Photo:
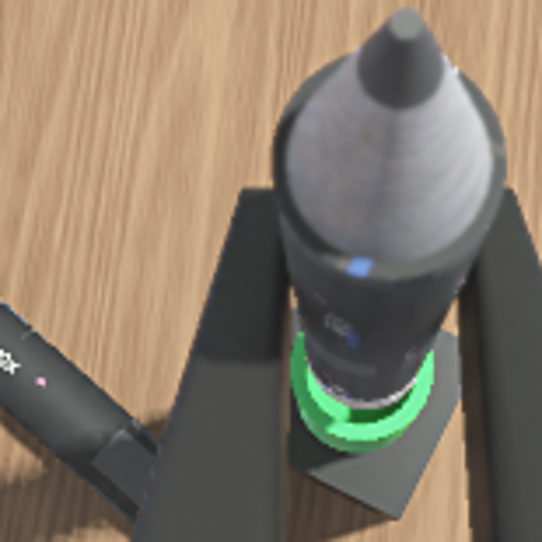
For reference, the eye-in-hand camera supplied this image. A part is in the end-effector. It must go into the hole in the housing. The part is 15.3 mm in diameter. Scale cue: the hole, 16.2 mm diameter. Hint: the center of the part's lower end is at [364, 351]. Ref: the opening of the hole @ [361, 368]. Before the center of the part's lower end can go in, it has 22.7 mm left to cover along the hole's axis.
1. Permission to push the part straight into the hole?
Yes. It's lined up and straight, so push it straight in.
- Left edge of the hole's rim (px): [305, 368]
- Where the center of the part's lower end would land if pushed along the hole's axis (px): [362, 367]
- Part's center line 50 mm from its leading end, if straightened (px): [372, 303]
